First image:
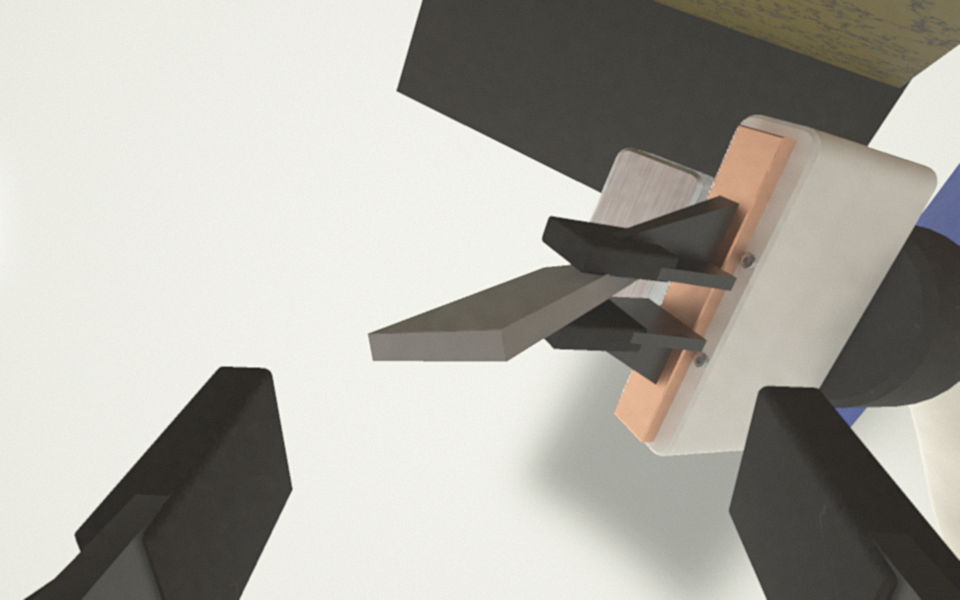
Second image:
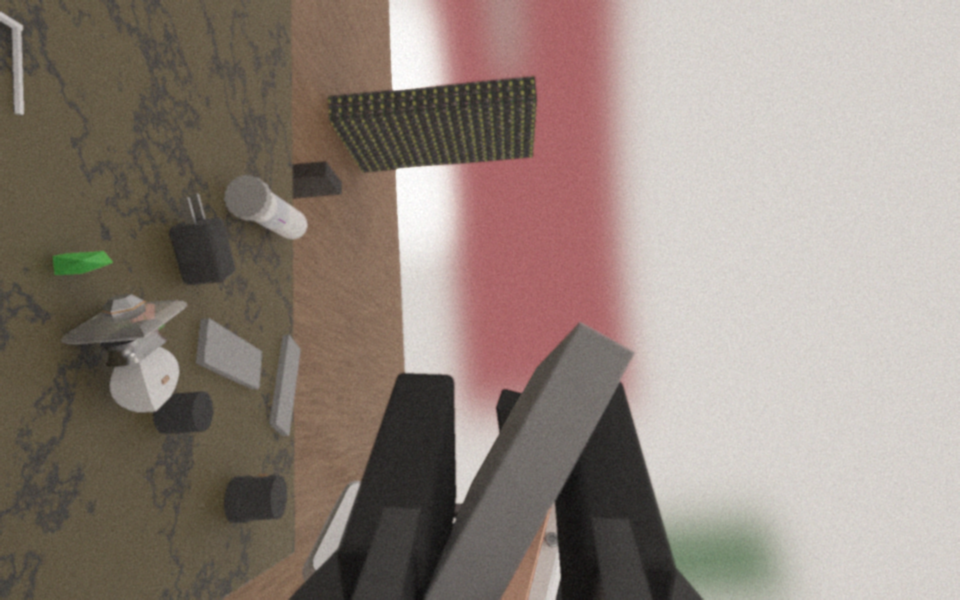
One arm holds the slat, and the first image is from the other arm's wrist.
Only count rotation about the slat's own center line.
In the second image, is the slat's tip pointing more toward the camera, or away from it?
Away

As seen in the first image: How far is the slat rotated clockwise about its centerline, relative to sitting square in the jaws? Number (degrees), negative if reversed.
-28
